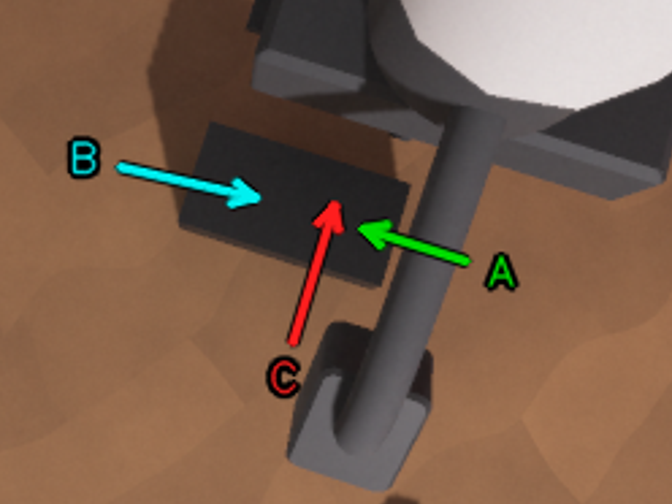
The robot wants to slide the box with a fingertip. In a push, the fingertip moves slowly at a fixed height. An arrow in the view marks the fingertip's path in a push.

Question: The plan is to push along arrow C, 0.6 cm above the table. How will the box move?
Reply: It slides, and turns counterclockwise by about 35° (seen from above).
